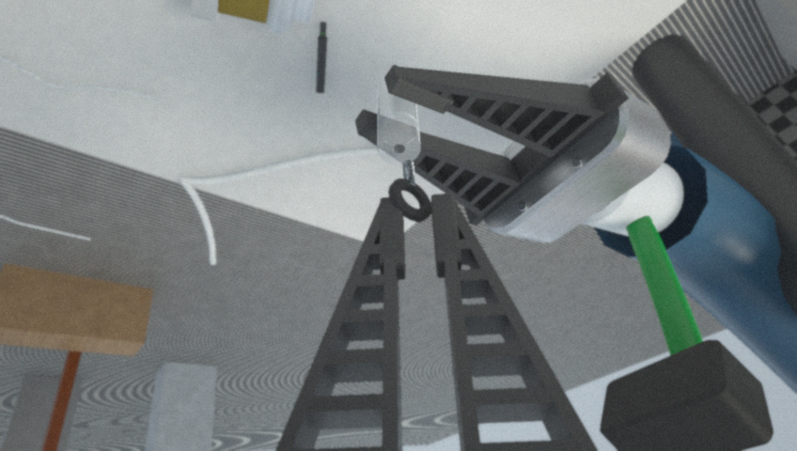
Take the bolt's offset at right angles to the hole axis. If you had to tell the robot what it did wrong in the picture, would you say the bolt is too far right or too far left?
I'd say it's too far right.

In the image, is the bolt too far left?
No

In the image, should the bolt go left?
Yes

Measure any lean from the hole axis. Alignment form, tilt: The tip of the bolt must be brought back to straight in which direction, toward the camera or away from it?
The tip must be brought back 2° toward the camera.

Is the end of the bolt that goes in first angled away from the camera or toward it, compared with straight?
away

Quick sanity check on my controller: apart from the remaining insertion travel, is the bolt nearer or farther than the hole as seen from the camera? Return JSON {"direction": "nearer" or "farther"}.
{"direction": "farther"}

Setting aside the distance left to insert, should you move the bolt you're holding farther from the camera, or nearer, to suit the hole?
Nearer

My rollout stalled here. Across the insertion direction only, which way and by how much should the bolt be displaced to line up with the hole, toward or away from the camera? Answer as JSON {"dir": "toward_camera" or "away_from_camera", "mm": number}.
{"dir": "toward_camera", "mm": 1.7}
